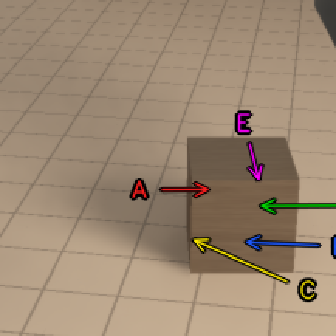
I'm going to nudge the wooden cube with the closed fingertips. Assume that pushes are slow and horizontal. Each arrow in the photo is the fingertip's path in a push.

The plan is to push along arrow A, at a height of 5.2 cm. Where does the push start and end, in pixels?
From (161, 189) to (207, 189)

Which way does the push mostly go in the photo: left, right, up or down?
right

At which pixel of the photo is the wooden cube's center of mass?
(239, 203)

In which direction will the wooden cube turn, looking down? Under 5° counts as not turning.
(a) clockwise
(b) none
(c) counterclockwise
c
